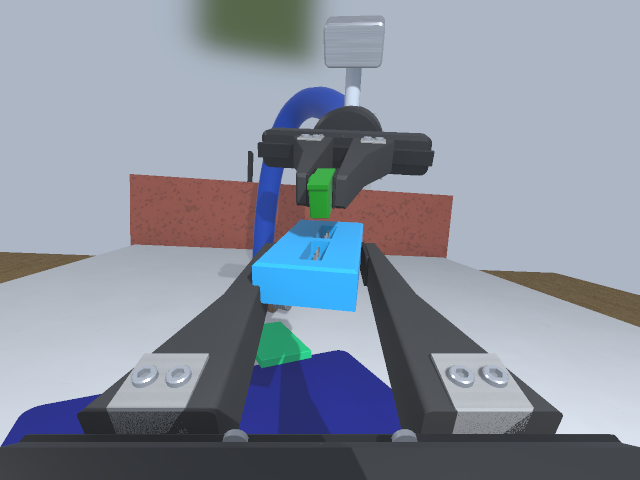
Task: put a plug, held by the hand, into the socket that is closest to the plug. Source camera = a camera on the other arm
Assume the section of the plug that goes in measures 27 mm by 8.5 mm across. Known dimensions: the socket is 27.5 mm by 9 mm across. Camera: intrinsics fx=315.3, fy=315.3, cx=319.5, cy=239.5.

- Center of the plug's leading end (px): (323, 207)
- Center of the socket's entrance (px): (326, 231)
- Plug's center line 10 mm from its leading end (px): (322, 187)
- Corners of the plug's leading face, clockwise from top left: (319, 198), (335, 198), (328, 218), (309, 218)
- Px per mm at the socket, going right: 1.9
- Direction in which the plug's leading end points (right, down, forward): [0.04, 0.90, 0.44]
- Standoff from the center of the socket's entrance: 14.3 mm
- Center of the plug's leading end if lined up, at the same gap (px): (326, 204)
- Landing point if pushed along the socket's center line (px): (322, 236)
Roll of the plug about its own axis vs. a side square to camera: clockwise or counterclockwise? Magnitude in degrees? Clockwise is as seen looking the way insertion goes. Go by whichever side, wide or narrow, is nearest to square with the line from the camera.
9.0° clockwise
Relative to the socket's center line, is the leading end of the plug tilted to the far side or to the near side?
Far side
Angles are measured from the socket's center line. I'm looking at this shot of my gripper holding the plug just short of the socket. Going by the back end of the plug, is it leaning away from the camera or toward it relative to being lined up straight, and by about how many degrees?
Toward the camera, 10.6°
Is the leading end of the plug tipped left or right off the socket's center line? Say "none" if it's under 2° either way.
Right
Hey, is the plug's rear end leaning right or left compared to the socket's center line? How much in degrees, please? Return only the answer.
3.6° left
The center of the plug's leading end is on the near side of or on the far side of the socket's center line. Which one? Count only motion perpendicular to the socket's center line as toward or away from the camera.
Near side
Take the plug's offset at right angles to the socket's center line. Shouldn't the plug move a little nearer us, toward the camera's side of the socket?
No
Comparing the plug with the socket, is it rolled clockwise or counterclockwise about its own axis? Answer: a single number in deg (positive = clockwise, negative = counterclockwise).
0.0
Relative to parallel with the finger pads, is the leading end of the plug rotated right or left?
Right
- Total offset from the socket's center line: 10.8 mm
